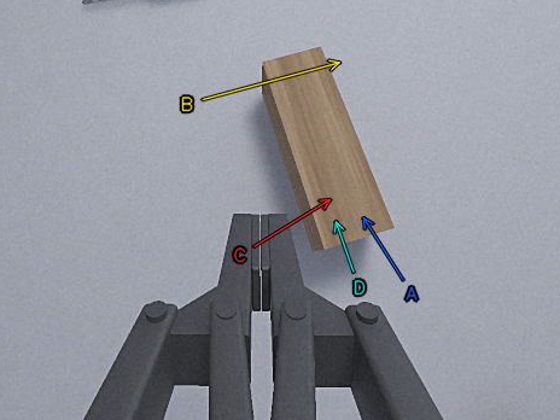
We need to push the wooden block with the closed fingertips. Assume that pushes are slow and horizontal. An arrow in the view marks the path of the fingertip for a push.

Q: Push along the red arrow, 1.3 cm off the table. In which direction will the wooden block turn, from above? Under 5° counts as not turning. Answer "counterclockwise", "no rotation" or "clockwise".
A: counterclockwise
